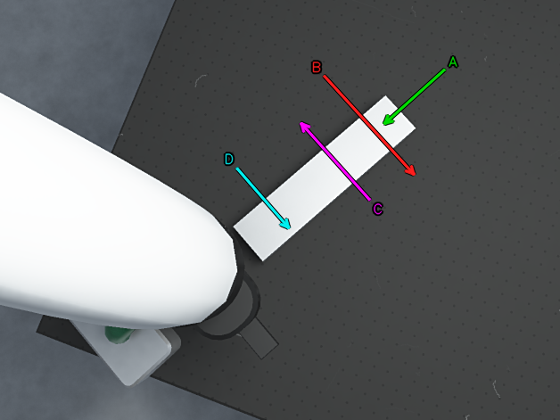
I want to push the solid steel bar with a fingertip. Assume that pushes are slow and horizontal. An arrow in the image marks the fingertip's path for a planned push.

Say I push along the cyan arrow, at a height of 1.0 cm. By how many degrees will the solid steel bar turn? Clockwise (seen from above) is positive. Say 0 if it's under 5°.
-22
